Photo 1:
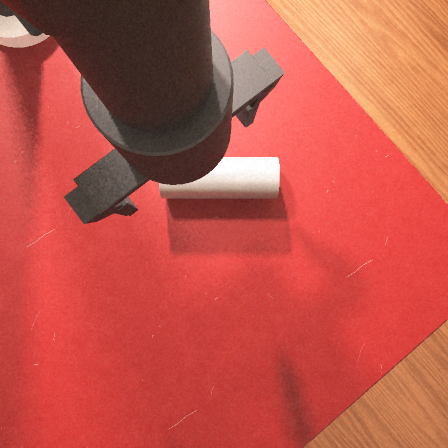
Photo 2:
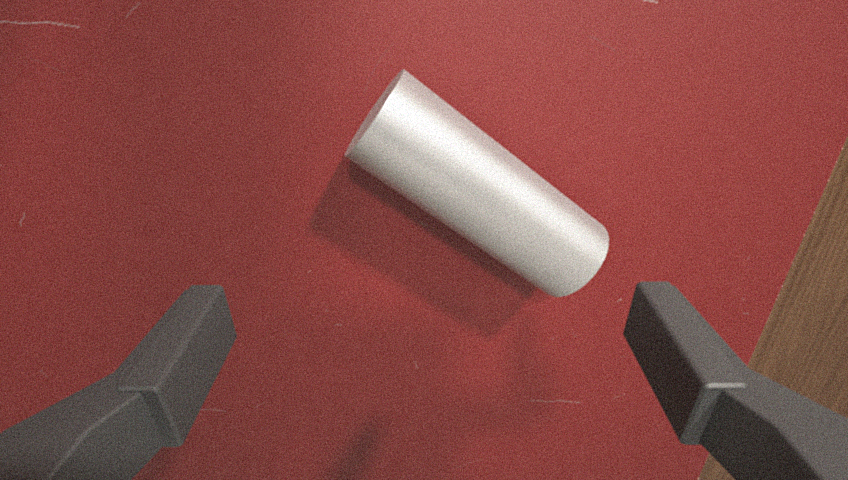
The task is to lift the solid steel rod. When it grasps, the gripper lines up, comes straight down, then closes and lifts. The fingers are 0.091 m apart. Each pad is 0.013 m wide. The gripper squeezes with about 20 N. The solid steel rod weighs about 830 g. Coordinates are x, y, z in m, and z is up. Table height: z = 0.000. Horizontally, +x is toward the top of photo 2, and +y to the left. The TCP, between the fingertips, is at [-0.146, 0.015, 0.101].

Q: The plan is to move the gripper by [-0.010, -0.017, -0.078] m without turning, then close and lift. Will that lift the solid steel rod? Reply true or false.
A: false
